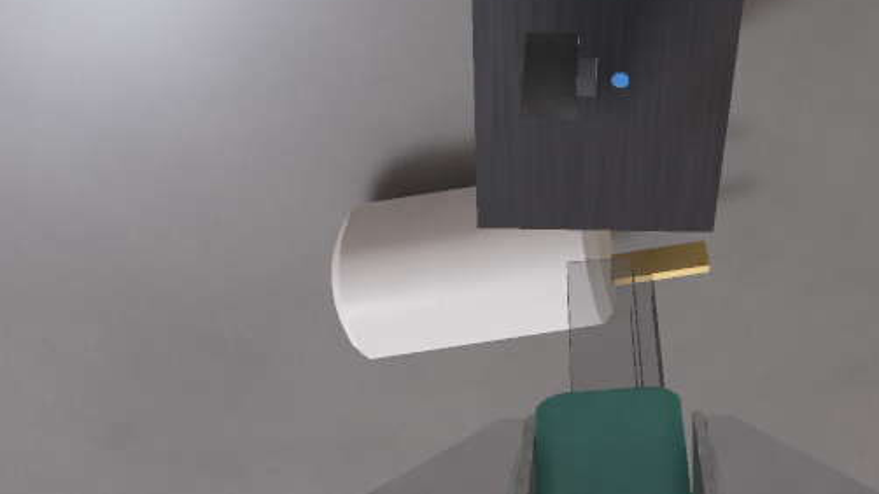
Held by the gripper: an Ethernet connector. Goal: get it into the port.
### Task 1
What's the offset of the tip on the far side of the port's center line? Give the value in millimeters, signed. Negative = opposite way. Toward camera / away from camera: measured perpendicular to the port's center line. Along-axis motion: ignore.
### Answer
+12
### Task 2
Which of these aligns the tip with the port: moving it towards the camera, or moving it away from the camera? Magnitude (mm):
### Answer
12 mm towards
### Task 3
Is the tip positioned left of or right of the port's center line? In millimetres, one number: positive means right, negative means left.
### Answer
+6
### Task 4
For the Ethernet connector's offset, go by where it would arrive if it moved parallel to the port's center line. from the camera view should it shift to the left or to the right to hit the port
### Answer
to the left
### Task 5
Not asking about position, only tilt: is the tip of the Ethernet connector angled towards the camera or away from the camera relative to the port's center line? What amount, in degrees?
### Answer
13° towards
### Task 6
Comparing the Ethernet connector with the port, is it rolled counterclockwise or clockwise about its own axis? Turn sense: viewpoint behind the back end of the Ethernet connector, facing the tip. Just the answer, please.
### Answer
Counterclockwise
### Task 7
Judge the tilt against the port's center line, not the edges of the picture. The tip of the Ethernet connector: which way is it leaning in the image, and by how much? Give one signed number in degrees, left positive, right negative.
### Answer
3°
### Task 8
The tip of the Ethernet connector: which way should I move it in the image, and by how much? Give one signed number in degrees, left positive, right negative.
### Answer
-3°
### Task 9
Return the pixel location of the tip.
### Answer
(599, 289)
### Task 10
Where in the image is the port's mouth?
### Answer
(548, 76)
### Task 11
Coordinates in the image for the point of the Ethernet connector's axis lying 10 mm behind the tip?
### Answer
(605, 379)
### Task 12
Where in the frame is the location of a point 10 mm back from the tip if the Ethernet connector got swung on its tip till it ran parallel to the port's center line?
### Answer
(600, 365)
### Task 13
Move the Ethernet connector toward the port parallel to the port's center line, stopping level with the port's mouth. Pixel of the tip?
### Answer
(598, 159)
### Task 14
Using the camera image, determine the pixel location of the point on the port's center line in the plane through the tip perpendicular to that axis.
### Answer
(539, 199)
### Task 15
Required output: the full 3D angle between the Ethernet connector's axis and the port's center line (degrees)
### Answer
14
